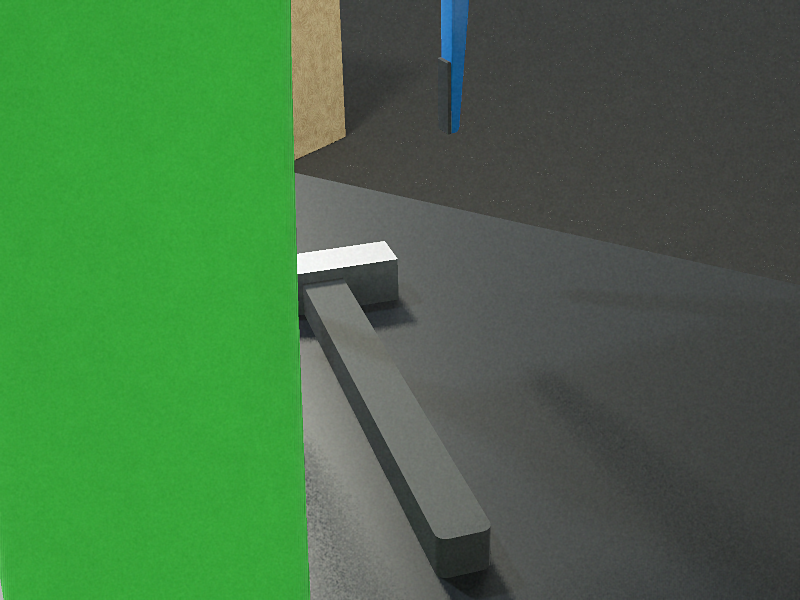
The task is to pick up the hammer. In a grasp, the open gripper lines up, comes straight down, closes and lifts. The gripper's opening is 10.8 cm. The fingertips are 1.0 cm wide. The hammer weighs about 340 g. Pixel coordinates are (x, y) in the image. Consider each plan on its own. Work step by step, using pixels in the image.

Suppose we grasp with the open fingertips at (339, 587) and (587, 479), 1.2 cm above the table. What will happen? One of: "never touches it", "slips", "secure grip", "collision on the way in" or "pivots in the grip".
Way in: clear.
The fingers overlap it by 0.6 cm from their tips.
Width at the pads: 2.2 cm
Once gripped, the pads press on it about 5° from head-on.
Weight: about 340 g
Center of mass: (330, 294), 19.9 cm horizontally from the middle of where it's gripped
That's more twist than the pads can resist.
Answer: pivots in the grip

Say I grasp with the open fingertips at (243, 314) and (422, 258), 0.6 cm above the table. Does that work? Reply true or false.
Way in: clear.
The fingers overlap it by 1.7 cm from their tips.
Width at the pads: 6.8 cm
Once gripped, the pads press on it about 15° from head-on.
Weight: about 340 g
Center of mass: (330, 294), 1.6 cm horizontally from the middle of where it's gripped
The pads can hold that.
Answer: true

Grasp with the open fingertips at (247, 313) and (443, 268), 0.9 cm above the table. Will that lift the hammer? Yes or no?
Way in: clear.
The fingers overlap it by 1.4 cm from their tips.
Width at the pads: 5.5 cm
Once gripped, the pads press on it about 10° from head-on.
Weight: about 340 g
Center of mass: (330, 294), 1.2 cm horizontally from the middle of where it's gripped
The pads can hold that.
Answer: Yes

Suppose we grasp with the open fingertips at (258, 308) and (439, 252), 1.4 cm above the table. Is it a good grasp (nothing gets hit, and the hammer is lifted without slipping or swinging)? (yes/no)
Way in: clear.
The fingers overlap it by 0.9 cm from their tips.
Width at the pads: 5.4 cm
Once gripped, the pads press on it about 15° from head-on.
Weight: about 340 g
Center of mass: (330, 294), 1.3 cm horizontally from the middle of where it's gripped
The pads can hold that.
Answer: yes

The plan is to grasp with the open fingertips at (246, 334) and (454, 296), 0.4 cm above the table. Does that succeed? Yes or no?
Way in: clear.
The fingers overlap it by 1.4 cm from their tips.
Width at the pads: 2.0 cm
Once gripped, the pads press on it head-on.
Weight: about 340 g
Center of mass: (330, 294), 1.2 cm horizontally from the middle of where it's gripped
The pads can hold that.
Answer: Yes

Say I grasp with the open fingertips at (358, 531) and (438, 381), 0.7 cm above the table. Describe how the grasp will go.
Way in: clear.
The fingers overlap it by 1.0 cm from their tips.
Width at the pads: 5.1 cm
Once gripped, the pads press on it about 20° from head-on.
Weight: about 340 g
Center of mass: (330, 294), 13.2 cm horizontally from the middle of where it's gripped
That's more twist than the pads can resist.
Answer: It swings in the fingers, since they grip too far from its center of mass.

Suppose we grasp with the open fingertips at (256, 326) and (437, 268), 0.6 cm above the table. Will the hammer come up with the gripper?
Way in: clear.
The fingers overlap it by 1.7 cm from their tips.
Width at the pads: 5.4 cm
Once gripped, the pads press on it about 15° from head-on.
Weight: about 340 g
Center of mass: (330, 294), 1.5 cm horizontally from the middle of where it's gripped
The pads can hold that.
Answer: Yes

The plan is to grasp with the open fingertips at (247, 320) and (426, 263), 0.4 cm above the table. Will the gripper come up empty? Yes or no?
Way in: clear.
The fingers overlap it by 1.9 cm from their tips.
Width at the pads: 6.1 cm
Once gripped, the pads press on it about 10° from head-on.
Weight: about 340 g
Center of mass: (330, 294), 1.4 cm horizontally from the middle of where it's gripped
The pads can hold that.
Answer: No
